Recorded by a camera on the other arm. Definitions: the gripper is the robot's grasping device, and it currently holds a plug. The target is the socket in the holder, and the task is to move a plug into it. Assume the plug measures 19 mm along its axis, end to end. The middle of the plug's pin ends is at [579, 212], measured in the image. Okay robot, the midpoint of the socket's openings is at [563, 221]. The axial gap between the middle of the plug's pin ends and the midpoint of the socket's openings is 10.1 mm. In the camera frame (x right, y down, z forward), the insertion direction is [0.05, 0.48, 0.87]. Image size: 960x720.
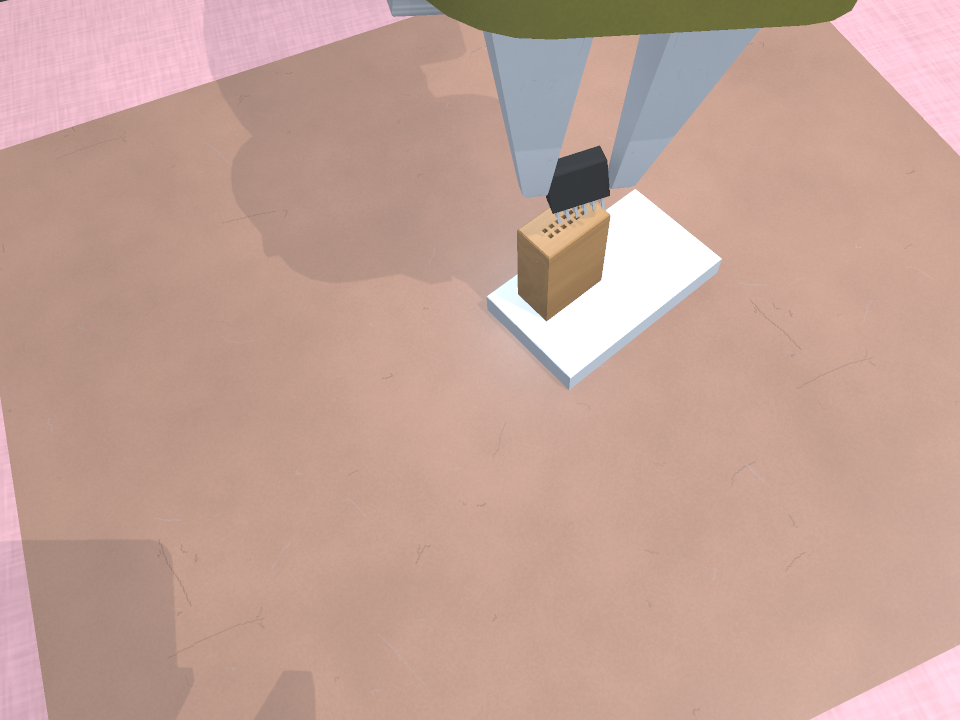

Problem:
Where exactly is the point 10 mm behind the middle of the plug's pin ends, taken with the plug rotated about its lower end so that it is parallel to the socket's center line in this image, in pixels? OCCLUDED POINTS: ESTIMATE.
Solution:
[582, 188]
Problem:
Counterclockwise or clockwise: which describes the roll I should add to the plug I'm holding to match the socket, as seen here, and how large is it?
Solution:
Counterclockwise, 25°.
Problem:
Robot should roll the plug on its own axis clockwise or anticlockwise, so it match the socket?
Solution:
anticlockwise
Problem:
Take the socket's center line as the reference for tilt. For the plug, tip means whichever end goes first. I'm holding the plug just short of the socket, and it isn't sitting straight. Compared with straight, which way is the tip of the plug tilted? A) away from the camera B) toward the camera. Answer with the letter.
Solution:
B
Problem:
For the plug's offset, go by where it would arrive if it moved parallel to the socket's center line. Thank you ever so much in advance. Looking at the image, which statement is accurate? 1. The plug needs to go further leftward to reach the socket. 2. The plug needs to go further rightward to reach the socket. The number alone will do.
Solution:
1
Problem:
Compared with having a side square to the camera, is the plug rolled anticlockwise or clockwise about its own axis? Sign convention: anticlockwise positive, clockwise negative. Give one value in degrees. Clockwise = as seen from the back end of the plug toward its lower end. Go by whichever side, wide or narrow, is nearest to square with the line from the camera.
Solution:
12
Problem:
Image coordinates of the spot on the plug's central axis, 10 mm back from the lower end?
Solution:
[576, 186]
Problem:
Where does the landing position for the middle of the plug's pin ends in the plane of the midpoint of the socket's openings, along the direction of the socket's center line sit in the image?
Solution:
[577, 234]
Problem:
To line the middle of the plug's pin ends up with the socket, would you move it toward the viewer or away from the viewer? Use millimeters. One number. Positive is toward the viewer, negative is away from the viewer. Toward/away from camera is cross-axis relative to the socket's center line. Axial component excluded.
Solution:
-4.3
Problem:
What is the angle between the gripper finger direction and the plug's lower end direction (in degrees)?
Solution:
17
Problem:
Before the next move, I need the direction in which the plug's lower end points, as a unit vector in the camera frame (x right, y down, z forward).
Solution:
[0.19, 0.53, 0.83]
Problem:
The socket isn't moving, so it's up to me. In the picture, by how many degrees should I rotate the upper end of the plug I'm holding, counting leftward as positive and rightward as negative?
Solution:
-8°
